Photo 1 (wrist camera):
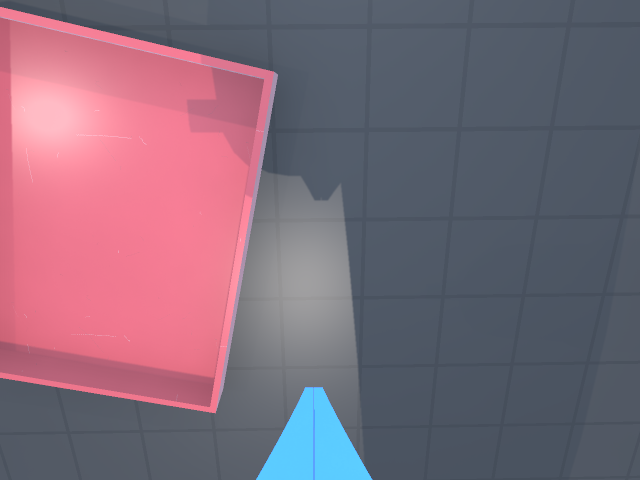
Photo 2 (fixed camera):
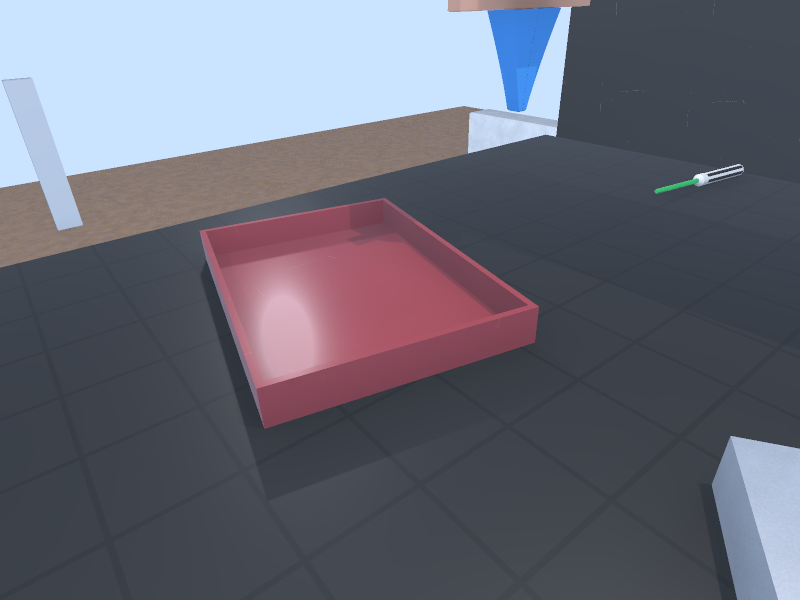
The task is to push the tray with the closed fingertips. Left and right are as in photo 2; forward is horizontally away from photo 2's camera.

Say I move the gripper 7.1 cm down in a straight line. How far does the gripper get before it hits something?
All the way
